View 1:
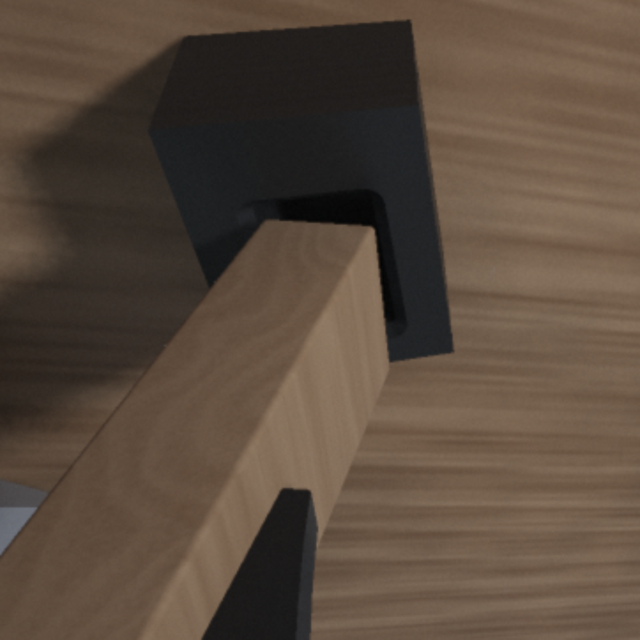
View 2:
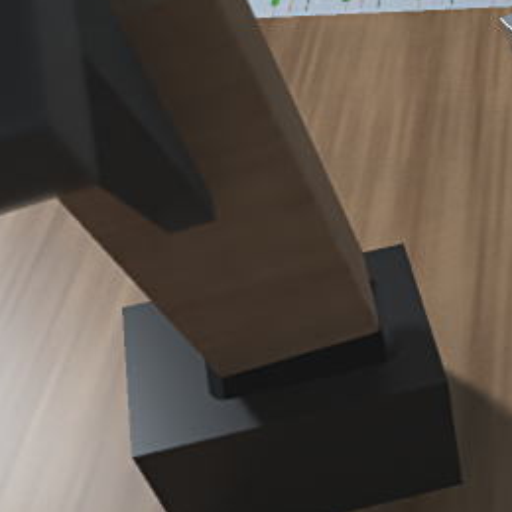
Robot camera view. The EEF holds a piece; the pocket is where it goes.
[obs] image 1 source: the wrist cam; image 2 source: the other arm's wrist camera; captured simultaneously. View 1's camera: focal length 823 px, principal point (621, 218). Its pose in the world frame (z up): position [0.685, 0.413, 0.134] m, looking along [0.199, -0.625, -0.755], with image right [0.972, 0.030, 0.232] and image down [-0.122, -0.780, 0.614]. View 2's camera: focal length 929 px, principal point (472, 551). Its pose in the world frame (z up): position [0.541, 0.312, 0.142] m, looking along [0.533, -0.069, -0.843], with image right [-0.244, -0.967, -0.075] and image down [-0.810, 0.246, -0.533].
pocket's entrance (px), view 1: (329, 275)
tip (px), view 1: (329, 299)
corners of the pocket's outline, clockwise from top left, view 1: (249, 212), (370, 198), (396, 329), (292, 344)
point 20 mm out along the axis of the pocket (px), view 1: (324, 368)
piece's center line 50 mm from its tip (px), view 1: (171, 582)
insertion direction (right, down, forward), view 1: [-0.23, -0.61, 0.75]
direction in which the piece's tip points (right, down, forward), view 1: [0.03, -0.51, 0.86]
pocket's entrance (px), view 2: (298, 337)
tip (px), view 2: (290, 312)
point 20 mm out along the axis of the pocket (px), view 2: (268, 243)
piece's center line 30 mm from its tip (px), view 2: (217, 200)
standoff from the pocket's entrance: 6 mm
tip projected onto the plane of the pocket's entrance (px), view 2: (298, 336)
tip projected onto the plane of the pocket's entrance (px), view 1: (330, 275)
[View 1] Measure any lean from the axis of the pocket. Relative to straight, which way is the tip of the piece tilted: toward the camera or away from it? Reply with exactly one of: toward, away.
away
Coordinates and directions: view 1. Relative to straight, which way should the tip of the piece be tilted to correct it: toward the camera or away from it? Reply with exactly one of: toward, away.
toward
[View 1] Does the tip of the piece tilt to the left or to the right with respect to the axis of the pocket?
right
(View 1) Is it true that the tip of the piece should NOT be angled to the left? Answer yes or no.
no
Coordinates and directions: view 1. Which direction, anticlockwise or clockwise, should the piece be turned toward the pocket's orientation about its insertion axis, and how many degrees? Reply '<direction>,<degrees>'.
anticlockwise,2.6
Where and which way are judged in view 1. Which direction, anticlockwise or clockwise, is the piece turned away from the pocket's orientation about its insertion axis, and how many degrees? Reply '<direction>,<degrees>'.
clockwise,2.6
